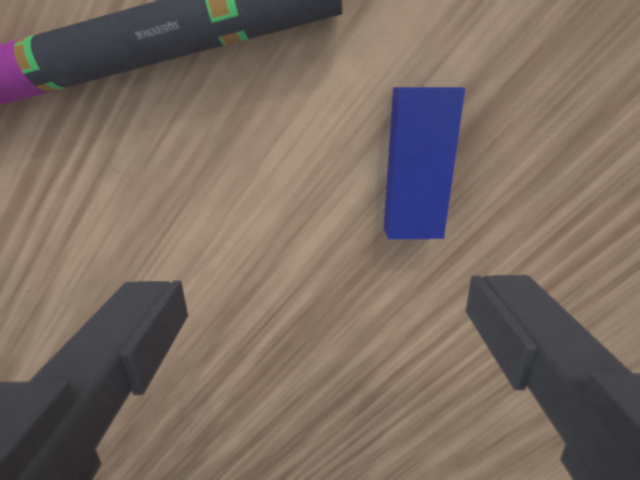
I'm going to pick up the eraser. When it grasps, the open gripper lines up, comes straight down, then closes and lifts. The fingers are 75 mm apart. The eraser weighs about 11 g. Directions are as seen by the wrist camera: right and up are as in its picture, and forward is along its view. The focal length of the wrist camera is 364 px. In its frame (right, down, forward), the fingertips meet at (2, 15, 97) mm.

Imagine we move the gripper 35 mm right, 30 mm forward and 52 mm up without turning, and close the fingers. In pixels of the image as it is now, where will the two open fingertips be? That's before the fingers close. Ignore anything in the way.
(317, 134) and (533, 129)

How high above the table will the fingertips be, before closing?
8 mm

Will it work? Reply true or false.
true
